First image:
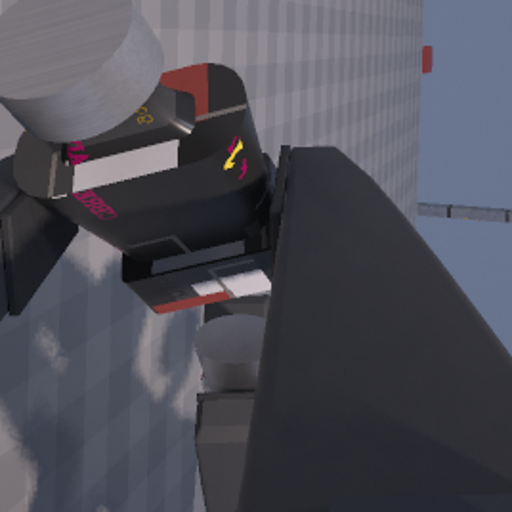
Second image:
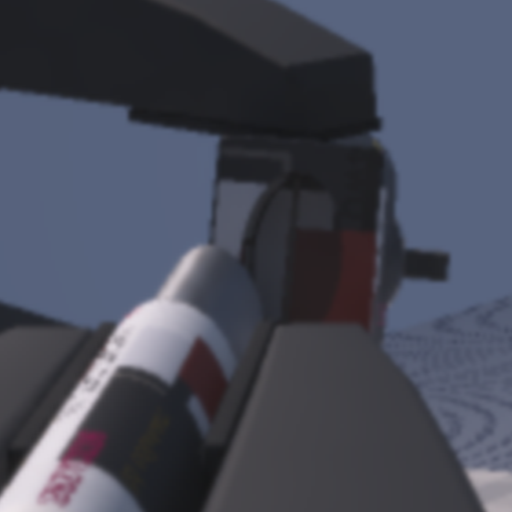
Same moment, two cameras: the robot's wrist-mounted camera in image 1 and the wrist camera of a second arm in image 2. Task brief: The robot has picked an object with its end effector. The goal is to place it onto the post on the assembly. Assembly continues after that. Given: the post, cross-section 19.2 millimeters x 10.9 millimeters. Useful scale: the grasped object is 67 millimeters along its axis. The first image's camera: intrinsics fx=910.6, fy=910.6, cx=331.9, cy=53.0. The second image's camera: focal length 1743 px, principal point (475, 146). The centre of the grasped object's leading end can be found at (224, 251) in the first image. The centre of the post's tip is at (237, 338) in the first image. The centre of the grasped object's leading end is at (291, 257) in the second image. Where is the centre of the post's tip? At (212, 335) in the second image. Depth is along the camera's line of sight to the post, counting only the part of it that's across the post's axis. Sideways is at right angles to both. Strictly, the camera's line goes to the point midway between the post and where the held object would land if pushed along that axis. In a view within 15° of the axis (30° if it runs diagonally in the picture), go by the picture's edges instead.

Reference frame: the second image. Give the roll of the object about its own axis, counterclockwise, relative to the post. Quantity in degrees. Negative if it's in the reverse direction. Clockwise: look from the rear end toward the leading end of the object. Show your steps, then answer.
Across its leading end, its midline runs from (280, 376) to (301, 140)
Matched to the post, that would run from (291, 377) to (290, 139)
So it's rolled about 5° counterclockwise
=> 5

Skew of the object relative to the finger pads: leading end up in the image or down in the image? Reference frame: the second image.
up

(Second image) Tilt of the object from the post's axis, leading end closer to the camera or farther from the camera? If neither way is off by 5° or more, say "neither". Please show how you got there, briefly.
Leading end at (291, 257)
50 mm back along its center line: (330, 257)
If it were straight, that would be at (326, 172)
The difference has a component of 73.5 px farther from the camera
At about 6.52 px/mm, that's 73.5 / 6.52 = 11.3 mm
Its rear end leans asin(11.3 / 50) = 13° that way, so its leading end points closer to the camera
=> closer

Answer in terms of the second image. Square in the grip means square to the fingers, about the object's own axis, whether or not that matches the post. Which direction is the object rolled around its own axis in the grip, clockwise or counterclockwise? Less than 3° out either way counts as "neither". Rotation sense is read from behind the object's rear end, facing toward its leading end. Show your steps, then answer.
Across its leading end, its midline runs from (280, 376) to (301, 140)
Square in the fingers, that would run from (291, 377) to (290, 139)
So it's rolled about 5° counterclockwise
=> counterclockwise

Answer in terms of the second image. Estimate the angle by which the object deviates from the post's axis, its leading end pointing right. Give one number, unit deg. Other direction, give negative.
-7

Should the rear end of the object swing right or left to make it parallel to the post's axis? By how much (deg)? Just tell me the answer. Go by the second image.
7° left

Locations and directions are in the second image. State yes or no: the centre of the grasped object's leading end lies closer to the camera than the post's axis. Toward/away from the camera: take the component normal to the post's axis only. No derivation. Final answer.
yes

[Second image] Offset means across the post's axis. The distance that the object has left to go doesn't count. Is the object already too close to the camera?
Yes

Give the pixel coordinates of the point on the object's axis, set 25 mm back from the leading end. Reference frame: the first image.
(173, 186)

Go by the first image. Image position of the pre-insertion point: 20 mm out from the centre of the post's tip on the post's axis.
(228, 299)

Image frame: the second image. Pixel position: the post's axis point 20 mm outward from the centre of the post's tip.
(238, 283)

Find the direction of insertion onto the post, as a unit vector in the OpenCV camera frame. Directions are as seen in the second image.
[0.00, 0.19, -0.98]

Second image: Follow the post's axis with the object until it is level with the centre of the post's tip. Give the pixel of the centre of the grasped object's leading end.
(259, 334)

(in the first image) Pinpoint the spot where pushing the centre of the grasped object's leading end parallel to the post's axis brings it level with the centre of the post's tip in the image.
(239, 317)
